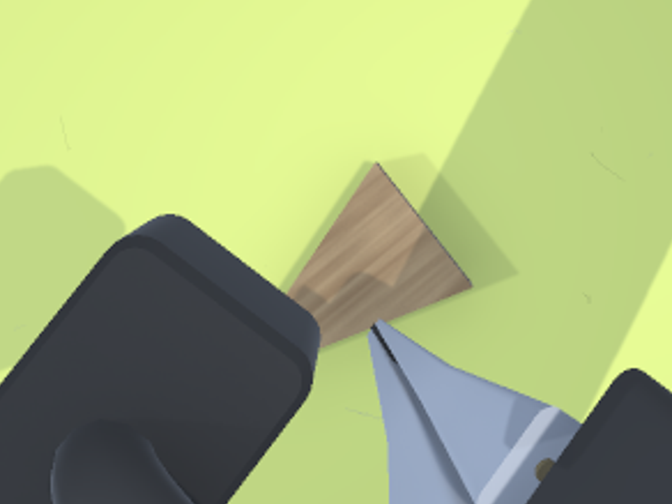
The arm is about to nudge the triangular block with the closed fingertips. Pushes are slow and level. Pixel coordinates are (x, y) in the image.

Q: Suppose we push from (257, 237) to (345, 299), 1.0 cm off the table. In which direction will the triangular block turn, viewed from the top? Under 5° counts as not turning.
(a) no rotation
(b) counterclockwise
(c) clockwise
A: b

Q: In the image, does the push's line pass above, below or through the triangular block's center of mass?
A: Below it

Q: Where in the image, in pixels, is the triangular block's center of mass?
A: (359, 275)

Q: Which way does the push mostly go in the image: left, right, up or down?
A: right
